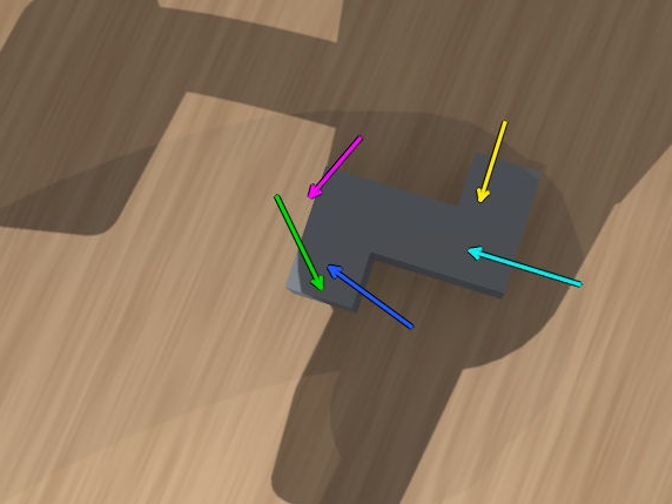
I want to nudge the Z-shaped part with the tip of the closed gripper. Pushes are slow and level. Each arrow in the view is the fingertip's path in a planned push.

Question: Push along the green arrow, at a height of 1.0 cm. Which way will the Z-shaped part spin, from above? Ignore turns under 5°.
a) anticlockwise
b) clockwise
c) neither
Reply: a
